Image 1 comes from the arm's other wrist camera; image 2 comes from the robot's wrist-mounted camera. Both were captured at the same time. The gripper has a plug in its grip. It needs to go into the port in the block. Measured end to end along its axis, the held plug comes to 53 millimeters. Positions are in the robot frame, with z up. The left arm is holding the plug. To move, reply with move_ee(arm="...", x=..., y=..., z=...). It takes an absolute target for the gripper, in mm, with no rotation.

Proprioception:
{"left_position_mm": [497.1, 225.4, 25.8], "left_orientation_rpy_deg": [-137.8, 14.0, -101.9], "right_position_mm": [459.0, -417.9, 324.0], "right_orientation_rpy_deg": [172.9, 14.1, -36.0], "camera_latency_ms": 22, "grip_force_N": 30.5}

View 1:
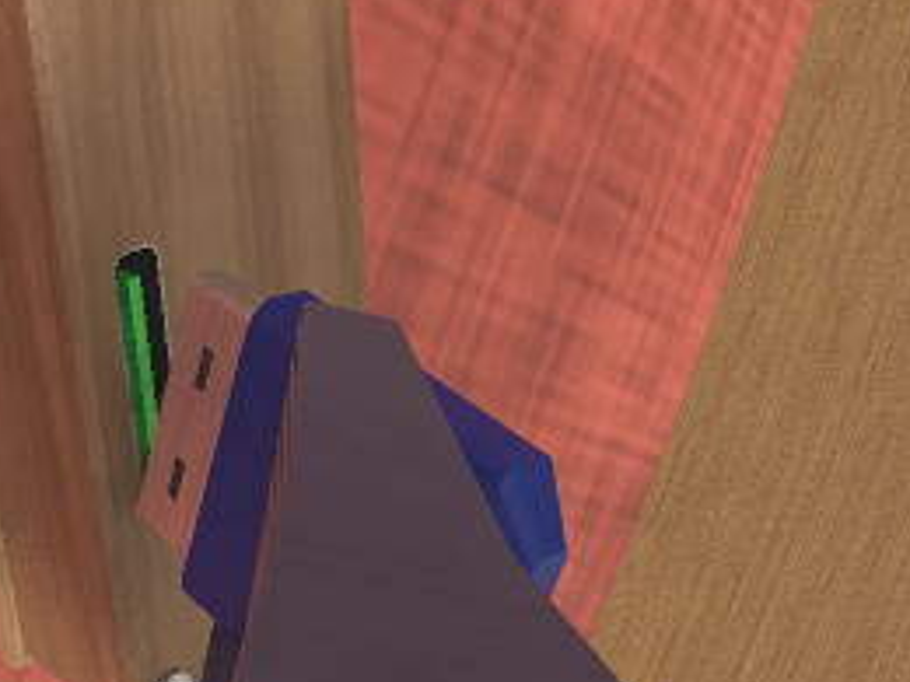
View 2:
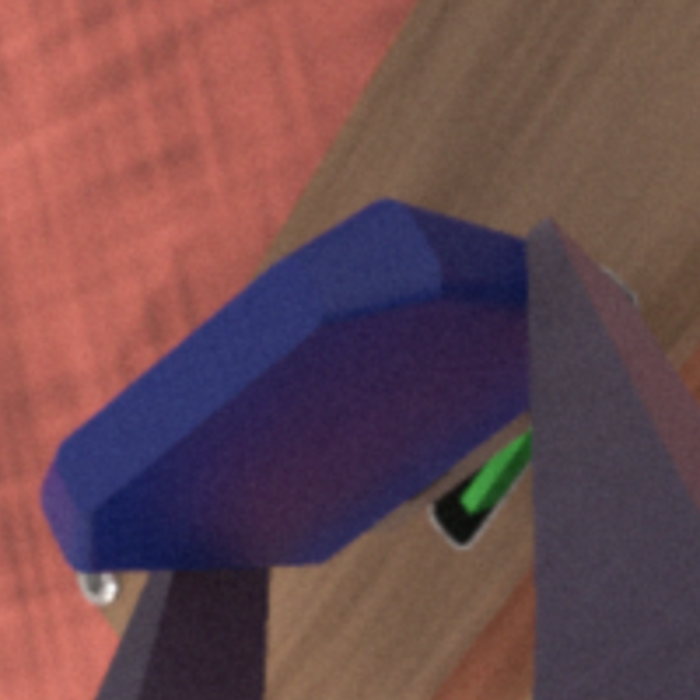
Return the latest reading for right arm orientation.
[172.9, 14.1, -36.0]
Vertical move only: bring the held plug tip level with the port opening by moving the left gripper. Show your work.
Now at [497.1, 225.4, 25.8]
Move by [0.0, 0.0, -5.3]
x: 497.1 + 0.0 = 497.1
y: 225.4 + 0.0 = 225.4
z: 25.8 - 5.3 = 20.5
Answer: move_ee(arm="left", x=497.1, y=225.4, z=20.5)
